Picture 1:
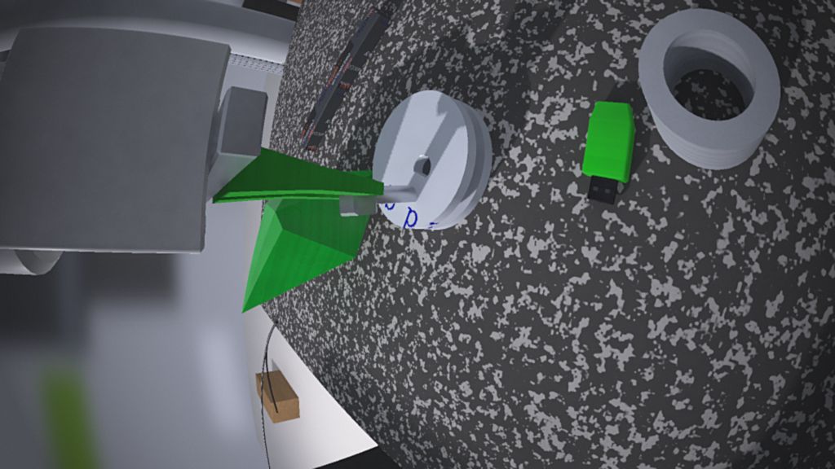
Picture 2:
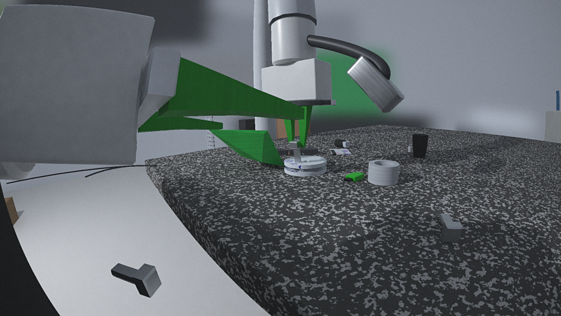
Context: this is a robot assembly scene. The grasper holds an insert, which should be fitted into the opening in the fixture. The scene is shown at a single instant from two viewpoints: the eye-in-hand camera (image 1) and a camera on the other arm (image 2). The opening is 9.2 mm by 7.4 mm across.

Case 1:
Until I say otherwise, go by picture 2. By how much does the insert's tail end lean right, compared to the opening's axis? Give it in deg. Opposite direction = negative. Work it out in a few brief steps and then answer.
Tip at (298, 161)
20 mm back along its center line: (296, 146)
If it were straight, that would be at (297, 146)
The difference has a component of 1.3 px left
At about 0.81 px/mm, that's 1.3 / 0.81 = 1.6 mm
Its tail end leans asin(1.6 / 20) = 5° that way, so its tip points right
Answer: -5
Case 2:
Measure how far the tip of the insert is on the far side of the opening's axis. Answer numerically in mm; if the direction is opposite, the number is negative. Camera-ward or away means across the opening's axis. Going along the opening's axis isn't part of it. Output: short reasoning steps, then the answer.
Picture 2: tip at (298, 161), opening at (306, 161)
Picture 1: tip at (409, 196), opening at (421, 167)
Let g be the gap along the axis, d the offset away from picture 2's camera, and s the offset to the right in picture 2
s ≈ -11.0 mm
In picture 2 it looks -0.7 mm out along the axis: 0.97 g + 0.23 d = -0.7
In picture 1 it looks 11.7 mm across the axis (down is positive): -0.62 d - 0.78 s = 11.7
Solving: g = 0.5 mm, d = -5.0 mm
Answer: -5.0
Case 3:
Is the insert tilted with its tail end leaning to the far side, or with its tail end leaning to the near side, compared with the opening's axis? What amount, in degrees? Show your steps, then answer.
If it were straight, the insert would be seen about 77° from end-on
It's seen about 71° from end-on
Its tail end leans 77 - 71 = 6° to the near side, so its tip points to the far side
Answer: 6 degrees to the near side
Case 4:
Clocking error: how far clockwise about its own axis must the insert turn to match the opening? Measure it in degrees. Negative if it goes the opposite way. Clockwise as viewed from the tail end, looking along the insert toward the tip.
27
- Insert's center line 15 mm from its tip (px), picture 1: (376, 197)
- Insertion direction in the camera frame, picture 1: [0.74, 0.02, 0.67]
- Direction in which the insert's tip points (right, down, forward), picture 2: [0.12, 0.96, 0.27]
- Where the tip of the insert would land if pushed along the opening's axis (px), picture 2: (298, 162)
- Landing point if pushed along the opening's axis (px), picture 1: (410, 196)
